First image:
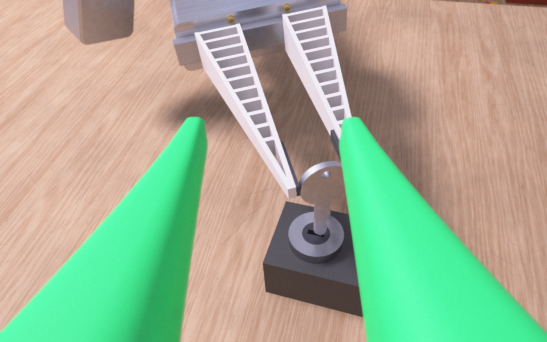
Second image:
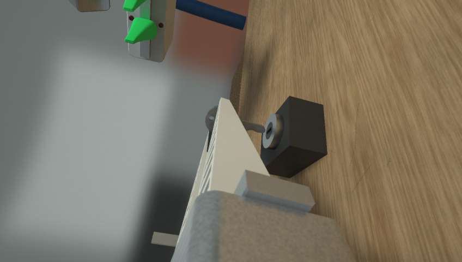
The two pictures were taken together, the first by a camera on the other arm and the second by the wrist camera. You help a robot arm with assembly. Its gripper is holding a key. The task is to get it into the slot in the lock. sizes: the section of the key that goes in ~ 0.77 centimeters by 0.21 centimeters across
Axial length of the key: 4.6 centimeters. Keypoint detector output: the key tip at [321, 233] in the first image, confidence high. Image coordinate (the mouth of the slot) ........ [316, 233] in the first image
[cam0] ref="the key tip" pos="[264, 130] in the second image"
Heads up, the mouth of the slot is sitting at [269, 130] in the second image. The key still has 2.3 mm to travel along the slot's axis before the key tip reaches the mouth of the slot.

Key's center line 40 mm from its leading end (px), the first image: [324, 175]
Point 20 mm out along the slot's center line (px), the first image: [317, 206]
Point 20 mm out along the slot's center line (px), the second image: [243, 124]
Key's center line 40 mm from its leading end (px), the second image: [214, 118]
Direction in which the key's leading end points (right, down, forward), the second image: [0.96, 0.22, 0.18]
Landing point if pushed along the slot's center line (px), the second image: [267, 131]
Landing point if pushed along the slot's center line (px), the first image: [321, 235]

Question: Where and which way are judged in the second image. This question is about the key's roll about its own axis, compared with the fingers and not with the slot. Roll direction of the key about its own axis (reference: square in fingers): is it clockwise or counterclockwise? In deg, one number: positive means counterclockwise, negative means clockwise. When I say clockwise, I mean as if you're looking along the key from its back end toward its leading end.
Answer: 4

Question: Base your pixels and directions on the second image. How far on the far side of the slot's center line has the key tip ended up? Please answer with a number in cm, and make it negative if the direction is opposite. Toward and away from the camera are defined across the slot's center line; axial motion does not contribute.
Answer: 0.29

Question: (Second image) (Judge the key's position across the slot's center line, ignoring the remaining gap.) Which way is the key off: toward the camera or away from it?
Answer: Away from the camera, 2.9 mm.

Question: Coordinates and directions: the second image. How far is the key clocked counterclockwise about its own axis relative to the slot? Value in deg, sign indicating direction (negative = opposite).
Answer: 35
